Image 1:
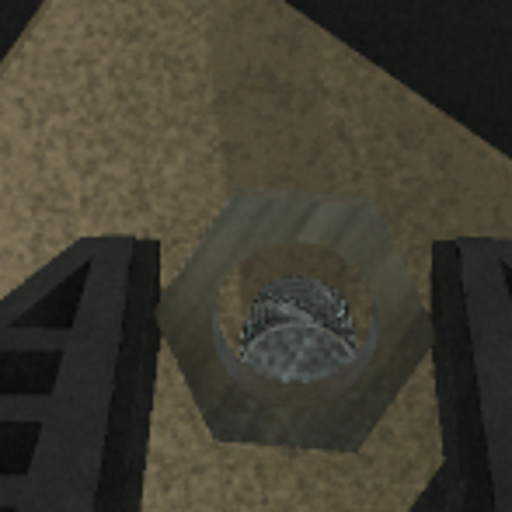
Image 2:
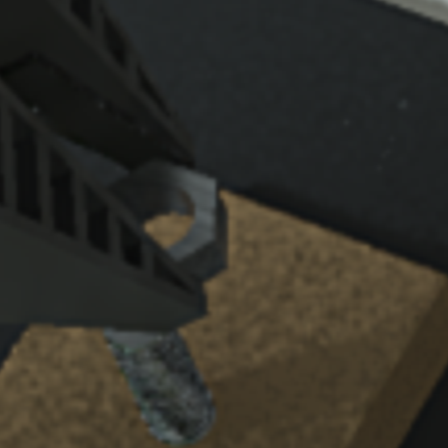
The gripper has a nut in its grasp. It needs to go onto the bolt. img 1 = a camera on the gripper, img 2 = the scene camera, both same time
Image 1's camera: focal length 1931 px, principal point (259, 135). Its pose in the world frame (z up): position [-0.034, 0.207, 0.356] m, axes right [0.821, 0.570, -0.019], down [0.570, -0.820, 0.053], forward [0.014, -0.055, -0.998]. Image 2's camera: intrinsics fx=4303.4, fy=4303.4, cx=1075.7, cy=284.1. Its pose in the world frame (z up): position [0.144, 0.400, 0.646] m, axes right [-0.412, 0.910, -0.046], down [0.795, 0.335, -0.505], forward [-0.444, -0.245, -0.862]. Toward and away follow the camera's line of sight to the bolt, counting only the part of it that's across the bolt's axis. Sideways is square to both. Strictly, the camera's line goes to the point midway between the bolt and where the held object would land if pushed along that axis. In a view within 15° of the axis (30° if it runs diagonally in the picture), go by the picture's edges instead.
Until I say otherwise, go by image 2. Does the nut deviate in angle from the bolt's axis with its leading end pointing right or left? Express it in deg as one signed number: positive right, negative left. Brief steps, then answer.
Leading end at (169, 248)
10 mm back along its center line: (148, 200)
If it were straight, that would be at (148, 200)
The difference has a component of 0.0 px left
At about 9.56 px/mm, that's 0.0 / 9.56 = 0.0 mm
Its tail end leans asin(0.0 / 10) = 0° that way
Answer: 0
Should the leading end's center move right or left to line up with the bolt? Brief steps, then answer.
Leading end at (169, 248), bolt at (136, 319)
Gap along the axis ≈ 12.7 mm
Pushed straight on, it lands at (195, 306)
Its miss has a component of 59.2 px right
Scale that way ≈ 9.19 px/mm
Offset = 59.2 / 9.19 = 6.4 mm
Answer: Left
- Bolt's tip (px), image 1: (298, 384)
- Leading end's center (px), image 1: (295, 306)
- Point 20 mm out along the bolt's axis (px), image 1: (299, 454)
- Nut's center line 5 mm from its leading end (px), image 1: (295, 319)
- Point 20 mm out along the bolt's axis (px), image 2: (92, 225)
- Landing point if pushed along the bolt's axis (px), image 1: (295, 277)
